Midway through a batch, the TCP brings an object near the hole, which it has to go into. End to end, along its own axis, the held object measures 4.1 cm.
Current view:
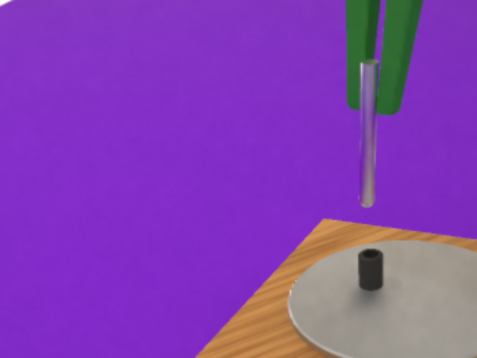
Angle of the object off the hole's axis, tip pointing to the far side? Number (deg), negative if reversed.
+2
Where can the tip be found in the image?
(366,206)
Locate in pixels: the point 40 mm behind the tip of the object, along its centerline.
(369,65)
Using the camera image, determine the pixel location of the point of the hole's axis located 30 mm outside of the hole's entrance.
(369,153)
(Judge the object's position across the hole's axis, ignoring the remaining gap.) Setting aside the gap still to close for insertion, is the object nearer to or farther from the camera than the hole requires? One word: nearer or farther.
farther
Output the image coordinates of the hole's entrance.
(370,253)
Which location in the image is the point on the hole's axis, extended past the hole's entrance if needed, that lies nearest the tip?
(370,219)
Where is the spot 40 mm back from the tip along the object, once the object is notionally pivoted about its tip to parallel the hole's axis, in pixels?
(364,63)
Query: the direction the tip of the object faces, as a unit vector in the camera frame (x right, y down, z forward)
[0.07, 0.80, 0.60]
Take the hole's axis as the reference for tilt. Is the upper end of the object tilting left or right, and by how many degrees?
Right, 2 degrees
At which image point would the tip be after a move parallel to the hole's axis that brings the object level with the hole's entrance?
(367,239)
